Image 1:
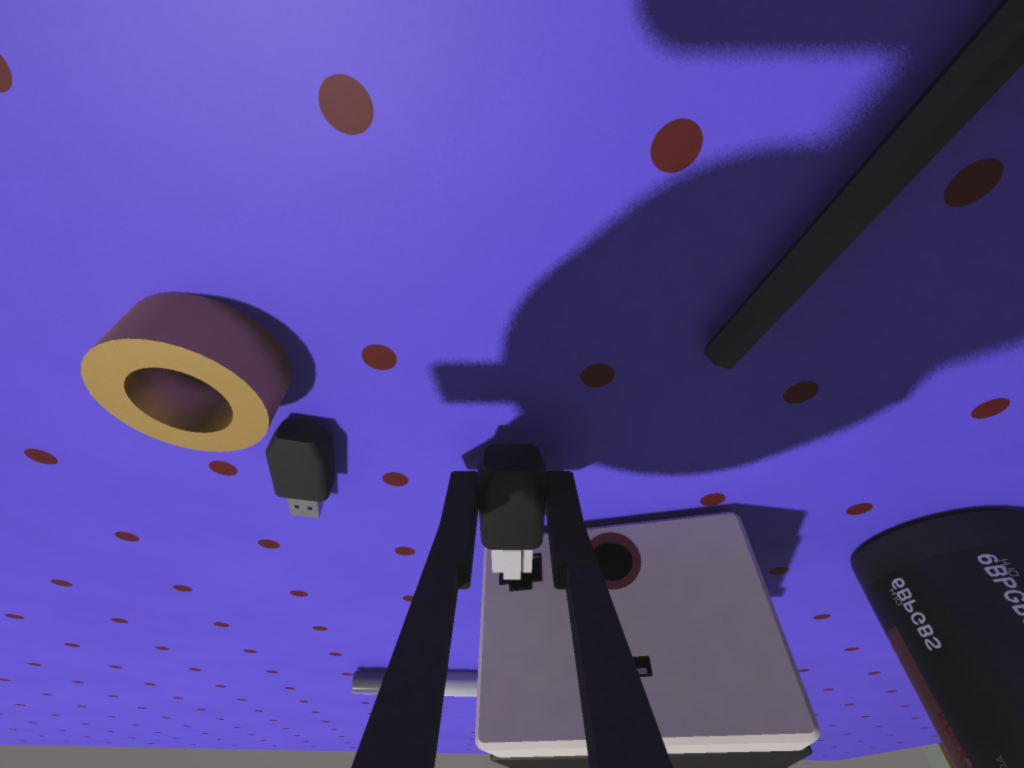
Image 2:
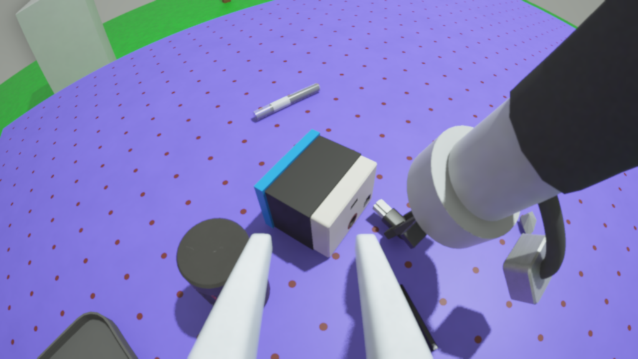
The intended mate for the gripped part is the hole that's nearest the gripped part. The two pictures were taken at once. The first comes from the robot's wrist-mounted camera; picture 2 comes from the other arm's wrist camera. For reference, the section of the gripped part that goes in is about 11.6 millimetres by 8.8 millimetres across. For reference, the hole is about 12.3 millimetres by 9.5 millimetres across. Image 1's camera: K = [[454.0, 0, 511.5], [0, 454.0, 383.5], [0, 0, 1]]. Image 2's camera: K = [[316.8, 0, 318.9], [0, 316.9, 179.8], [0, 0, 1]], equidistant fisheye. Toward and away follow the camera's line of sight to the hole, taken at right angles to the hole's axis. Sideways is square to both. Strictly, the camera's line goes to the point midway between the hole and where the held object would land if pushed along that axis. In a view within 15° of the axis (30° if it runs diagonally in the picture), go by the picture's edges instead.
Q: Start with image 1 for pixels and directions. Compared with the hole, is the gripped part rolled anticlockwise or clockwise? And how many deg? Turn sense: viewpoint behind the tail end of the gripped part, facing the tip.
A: Anticlockwise, 1 degree
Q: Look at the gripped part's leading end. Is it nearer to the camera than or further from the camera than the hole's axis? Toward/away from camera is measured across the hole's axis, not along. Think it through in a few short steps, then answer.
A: Image 1: tip at (512, 562), hole at (520, 568)
Image 2: tip at (376, 203), hole at (367, 200)
Let g be the gap along the axis, d the offset away from image 1's camera, and s the offset to the right in image 1
s ≈ -1.3 mm
In image 1 it looks 2.8 mm out along the axis: 0.44 g + 0.9 d + 0.01 s = 2.8
In image 2 it looks 9.8 mm out along the axis: 0.97 g + 0.23 d - 0.02 s = 9.8
Solving: g = 10.6 mm, d = -2.0 mm
Final answer: Nearer
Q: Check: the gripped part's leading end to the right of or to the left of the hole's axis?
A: Left
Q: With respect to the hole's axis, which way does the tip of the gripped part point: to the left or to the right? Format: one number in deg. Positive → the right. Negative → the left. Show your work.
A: Tip at (512, 562)
30 mm back along its center line: (512, 499)
If it were straight, that would be at (483, 514)
The difference has a component of 33.0 px to the right
At about 3.92 px/mm, that's 33.0 / 3.92 = 8.4 mm
Its tail end leans asin(8.4 / 30) = 16° that way, so its tip points to the left
Final answer: -16
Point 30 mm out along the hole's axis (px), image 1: (495, 525)
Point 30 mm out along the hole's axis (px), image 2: (393, 213)
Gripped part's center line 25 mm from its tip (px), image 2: (394, 220)
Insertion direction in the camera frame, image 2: [-0.82, -0.42, 0.38]
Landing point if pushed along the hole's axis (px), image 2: (367, 199)
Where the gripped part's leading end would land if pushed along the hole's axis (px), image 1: (520, 576)
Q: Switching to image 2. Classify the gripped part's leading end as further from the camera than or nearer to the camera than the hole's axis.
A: Nearer
